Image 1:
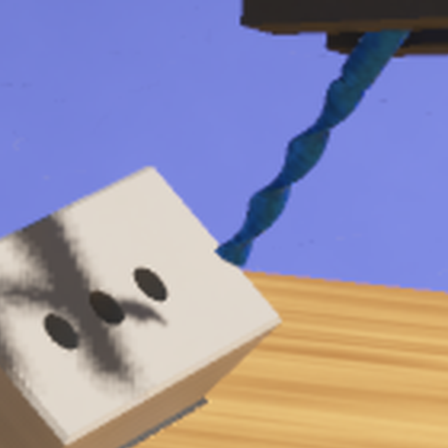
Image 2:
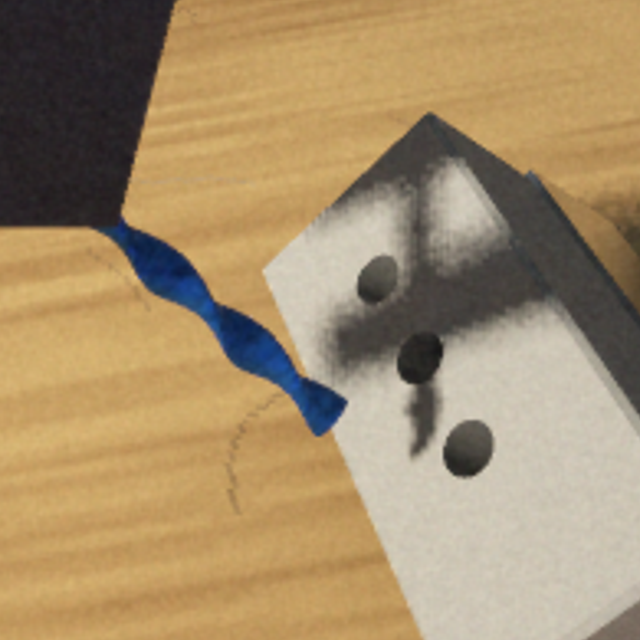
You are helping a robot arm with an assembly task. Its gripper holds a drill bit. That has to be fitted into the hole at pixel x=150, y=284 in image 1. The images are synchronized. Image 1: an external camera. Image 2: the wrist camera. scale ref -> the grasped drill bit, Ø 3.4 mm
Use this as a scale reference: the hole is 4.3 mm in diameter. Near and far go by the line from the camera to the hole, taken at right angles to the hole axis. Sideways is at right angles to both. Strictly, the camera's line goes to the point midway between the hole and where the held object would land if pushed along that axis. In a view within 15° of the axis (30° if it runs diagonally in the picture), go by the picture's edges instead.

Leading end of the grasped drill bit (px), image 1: (229, 257)
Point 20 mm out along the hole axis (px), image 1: (276, 159)
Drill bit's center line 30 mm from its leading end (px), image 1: (368, 59)
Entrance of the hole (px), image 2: (468, 448)
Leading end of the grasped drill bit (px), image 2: (331, 418)
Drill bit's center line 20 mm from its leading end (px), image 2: (130, 242)
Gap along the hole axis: 10 mm
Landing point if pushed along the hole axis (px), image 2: (422, 467)
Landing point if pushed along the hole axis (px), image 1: (169, 316)

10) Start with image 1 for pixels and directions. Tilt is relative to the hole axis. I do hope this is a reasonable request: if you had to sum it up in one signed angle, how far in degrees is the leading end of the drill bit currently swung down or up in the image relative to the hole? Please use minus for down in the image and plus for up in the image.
-8°

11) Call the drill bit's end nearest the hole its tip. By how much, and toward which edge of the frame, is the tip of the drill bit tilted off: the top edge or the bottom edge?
8° toward the bottom edge

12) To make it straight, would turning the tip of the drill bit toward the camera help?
Yes

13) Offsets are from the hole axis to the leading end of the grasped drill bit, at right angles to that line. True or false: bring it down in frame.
False

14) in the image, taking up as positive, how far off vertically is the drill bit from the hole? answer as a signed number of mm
-4 mm

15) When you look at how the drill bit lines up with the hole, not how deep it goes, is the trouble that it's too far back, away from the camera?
No
